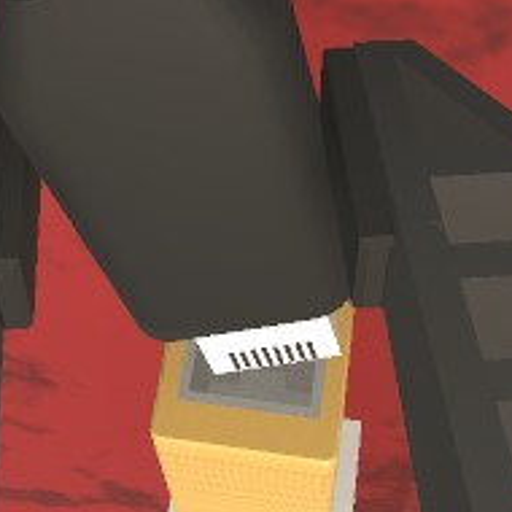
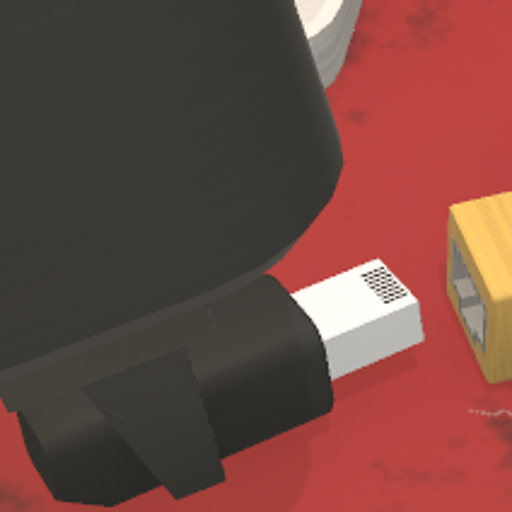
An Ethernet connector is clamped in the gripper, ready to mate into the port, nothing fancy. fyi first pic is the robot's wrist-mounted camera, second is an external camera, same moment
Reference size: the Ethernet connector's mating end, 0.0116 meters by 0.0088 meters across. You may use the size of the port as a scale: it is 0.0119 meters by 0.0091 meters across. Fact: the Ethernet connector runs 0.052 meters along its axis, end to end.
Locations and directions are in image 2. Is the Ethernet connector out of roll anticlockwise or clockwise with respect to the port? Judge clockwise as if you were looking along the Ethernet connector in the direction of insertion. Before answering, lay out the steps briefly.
Across its leading end, its midline runs from (398, 272) to (405, 324)
Matched to the port, that would run from (401, 276) to (402, 320)
So it's rolled about 13° anticlockwise
Answer: Anticlockwise

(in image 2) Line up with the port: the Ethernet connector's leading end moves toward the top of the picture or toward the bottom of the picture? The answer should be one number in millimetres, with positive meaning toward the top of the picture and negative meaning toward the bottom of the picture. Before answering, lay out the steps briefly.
Leading end at (401, 298), port at (468, 295)
Gap along the axis ≈ 8.8 mm
Pushed straight in, it lands at (463, 283)
Its miss has a component of 12.0 px toward the top of the picture
Scale that way ≈ 7.49 px/mm
Offset = 12.0 / 7.49 = 1.6 mm
Answer: -1.6

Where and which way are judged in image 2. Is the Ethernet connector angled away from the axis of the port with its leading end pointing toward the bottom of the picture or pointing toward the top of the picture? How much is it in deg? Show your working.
Leading end at (401, 298)
50 mm back along its center line: (54, 444)
If it were straight, that would be at (32, 387)
The difference has a component of 60.5 px toward the bottom of the picture
At about 7.92 px/mm, that's 60.5 / 7.92 = 7.6 mm
Its tail end leans asin(7.6 / 50) = 9° that way, so its leading end points toward the top of the picture
Answer: Up, 9°

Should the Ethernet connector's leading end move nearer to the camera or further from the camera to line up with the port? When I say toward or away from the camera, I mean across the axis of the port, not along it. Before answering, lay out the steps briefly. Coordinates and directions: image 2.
Image 2: leading end at (401, 298), port at (468, 295)
Image 1: leading end at (274, 333), port at (253, 366)
Let g be the gap along the axis, d the offset away from image 2's camera, and s the offset downward in image 2
s ≈ -1.6 mm
In image 2 it looks 8.8 mm out along the axis: 0.97 g + 0.24 d = 8.8
In image 1 it looks 2.1 mm across the axis (right is positive): 0.78 d - 0.62 s = 2.1
Solving: g = 8.7 mm, d = 1.4 mm
Answer: Nearer

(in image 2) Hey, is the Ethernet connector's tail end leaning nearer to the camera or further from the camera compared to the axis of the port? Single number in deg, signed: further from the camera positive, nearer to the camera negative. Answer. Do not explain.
-6

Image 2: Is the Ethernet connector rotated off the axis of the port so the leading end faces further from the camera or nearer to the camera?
Further
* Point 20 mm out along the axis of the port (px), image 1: (247, 277)
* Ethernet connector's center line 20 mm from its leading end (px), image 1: (225, 222)
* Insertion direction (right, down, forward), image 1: [0.10, 0.50, 0.86]
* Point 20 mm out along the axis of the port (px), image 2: (325, 329)
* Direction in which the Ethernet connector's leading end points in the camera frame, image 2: [0.87, -0.33, 0.35]
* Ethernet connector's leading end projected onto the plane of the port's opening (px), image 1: (275, 368)
